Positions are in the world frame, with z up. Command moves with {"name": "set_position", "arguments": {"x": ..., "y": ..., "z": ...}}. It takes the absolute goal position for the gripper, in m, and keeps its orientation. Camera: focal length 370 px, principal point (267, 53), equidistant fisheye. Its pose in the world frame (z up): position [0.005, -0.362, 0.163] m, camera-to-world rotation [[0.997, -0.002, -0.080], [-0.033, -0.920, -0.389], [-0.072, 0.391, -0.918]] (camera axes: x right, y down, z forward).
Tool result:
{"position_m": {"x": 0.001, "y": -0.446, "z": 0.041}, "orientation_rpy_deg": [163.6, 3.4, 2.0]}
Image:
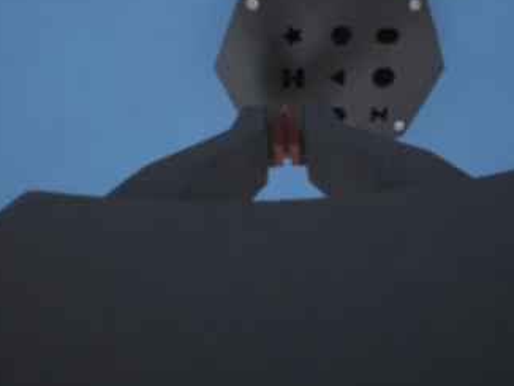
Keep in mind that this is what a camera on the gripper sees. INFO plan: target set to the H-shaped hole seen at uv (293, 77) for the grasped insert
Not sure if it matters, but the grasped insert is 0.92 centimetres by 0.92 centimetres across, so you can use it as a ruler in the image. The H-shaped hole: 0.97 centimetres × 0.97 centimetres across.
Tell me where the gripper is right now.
{"x": 0.001, "y": -0.446, "z": 0.041}
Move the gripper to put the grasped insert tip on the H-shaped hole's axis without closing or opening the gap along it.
{"name": "set_position", "arguments": {"x": 0.004, "y": -0.432, "z": 0.041}}
